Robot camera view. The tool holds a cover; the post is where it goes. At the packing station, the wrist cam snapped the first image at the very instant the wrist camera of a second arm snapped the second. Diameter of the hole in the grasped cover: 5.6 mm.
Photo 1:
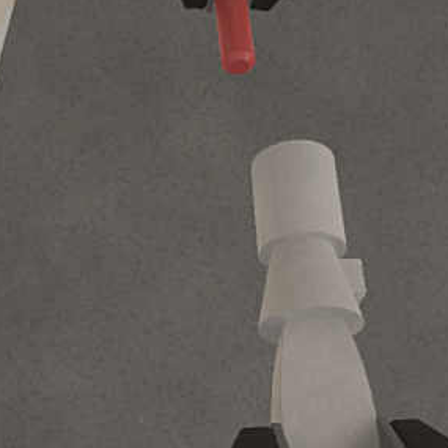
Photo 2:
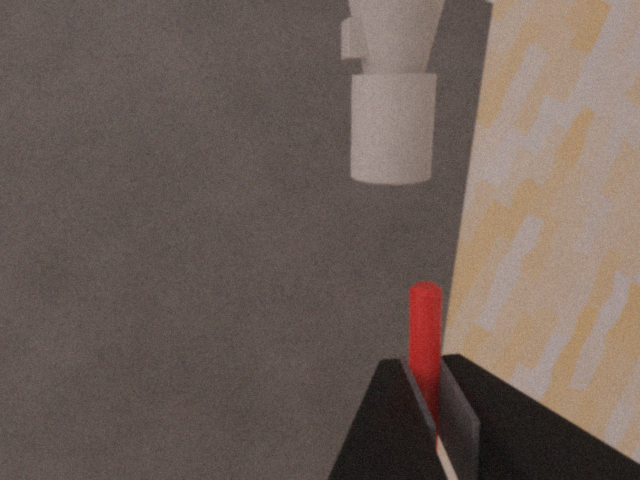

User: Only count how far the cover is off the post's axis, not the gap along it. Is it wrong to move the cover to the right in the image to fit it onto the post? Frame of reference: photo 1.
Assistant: Yes

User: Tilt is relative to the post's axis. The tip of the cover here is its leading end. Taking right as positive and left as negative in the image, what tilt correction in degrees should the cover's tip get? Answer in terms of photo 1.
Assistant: -2°
